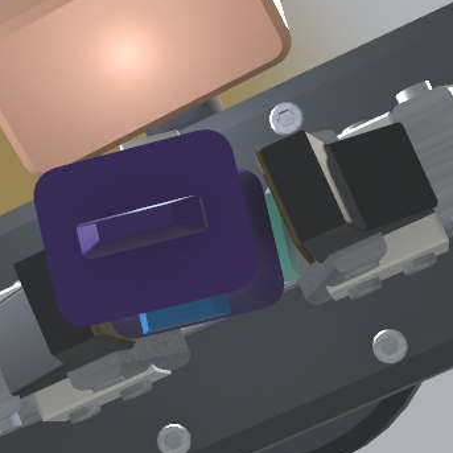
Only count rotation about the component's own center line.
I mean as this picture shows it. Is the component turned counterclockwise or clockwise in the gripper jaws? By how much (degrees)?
clockwise, 10.8°
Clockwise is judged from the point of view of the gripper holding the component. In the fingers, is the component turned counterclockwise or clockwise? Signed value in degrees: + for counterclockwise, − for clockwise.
10.8
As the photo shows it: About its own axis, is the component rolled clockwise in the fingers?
yes
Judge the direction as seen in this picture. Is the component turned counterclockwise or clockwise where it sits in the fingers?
clockwise
